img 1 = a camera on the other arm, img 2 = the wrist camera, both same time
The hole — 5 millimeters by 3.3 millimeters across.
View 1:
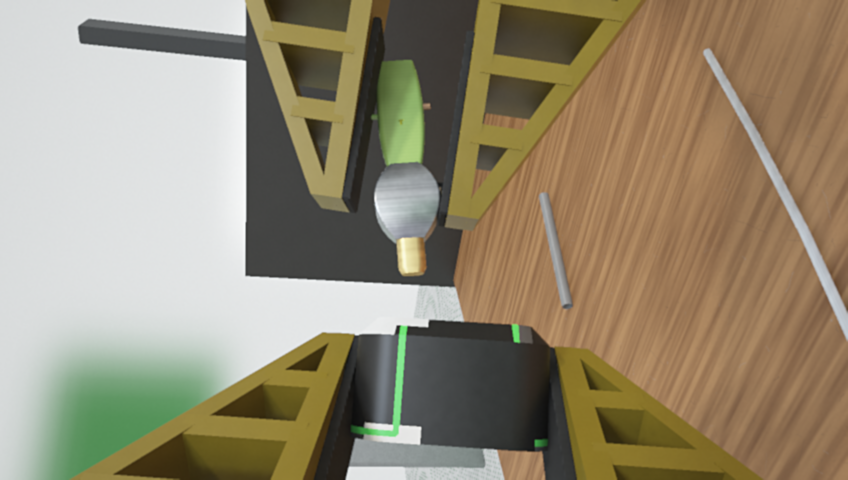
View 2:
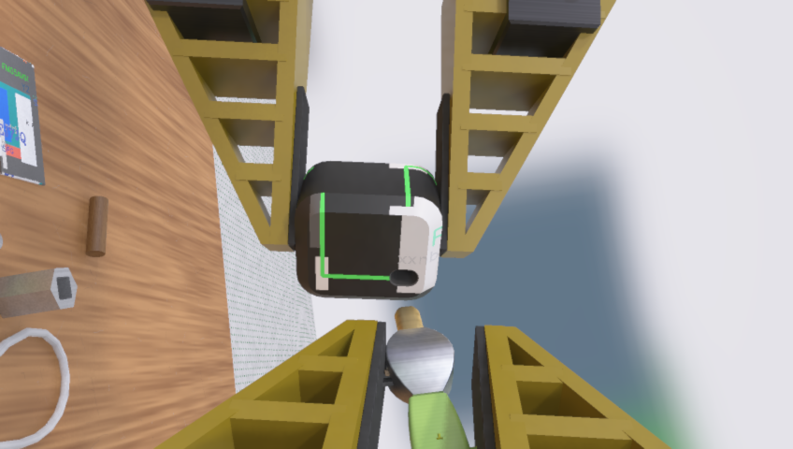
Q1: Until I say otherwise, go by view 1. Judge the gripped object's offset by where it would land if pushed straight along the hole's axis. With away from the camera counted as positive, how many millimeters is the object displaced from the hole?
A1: 1.1 mm
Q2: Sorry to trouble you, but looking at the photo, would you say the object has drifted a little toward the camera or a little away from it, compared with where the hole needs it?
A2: away
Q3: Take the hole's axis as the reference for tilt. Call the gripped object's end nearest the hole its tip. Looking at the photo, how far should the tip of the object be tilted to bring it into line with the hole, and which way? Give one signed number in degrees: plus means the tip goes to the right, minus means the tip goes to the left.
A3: -8°
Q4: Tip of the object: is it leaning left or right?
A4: Right.
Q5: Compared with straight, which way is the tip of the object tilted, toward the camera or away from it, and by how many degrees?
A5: Toward the camera, 6°
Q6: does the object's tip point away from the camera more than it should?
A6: no
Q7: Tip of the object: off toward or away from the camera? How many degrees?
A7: Toward, 6°
